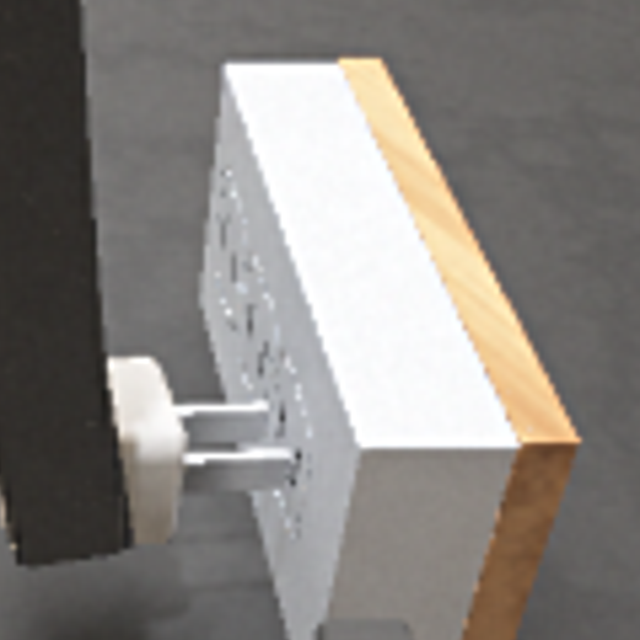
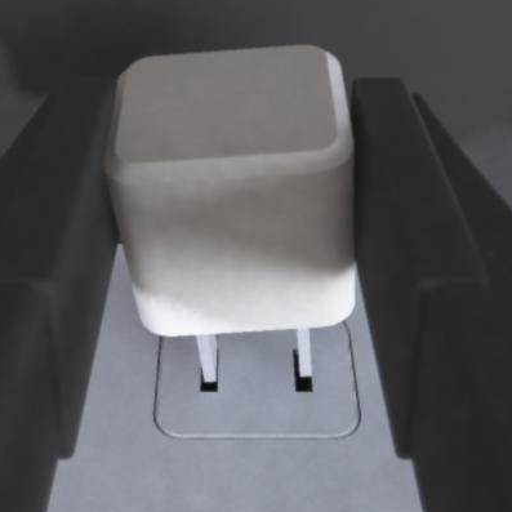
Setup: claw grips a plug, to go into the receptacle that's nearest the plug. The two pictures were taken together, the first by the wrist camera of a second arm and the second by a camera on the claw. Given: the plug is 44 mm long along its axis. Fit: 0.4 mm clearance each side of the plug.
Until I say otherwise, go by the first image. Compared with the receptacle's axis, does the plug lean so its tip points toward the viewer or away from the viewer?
Away

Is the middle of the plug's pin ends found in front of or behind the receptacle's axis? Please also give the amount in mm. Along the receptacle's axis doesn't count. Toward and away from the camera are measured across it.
0 mm

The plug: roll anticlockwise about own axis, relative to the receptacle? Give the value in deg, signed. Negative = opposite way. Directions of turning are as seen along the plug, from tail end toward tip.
0.0
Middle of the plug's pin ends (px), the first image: (277, 445)
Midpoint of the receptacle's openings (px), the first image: (288, 445)
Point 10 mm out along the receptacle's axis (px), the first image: (226, 446)
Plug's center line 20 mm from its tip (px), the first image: (154, 450)
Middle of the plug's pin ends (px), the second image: (257, 360)
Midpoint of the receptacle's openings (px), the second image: (256, 369)
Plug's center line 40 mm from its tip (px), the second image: (229, 130)
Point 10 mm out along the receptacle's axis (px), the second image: (257, 320)
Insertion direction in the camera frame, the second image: [0.00, 0.80, 0.60]
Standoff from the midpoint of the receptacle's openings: 2 mm
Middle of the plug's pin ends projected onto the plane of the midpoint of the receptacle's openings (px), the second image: (257, 369)
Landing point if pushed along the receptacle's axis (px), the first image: (288, 445)
